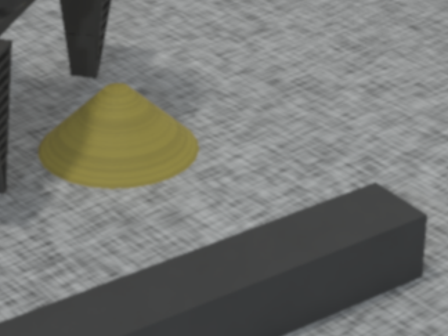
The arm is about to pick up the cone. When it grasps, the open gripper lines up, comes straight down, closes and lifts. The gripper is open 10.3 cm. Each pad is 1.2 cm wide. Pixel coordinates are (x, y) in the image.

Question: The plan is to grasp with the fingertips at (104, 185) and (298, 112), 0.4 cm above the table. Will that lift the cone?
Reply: No
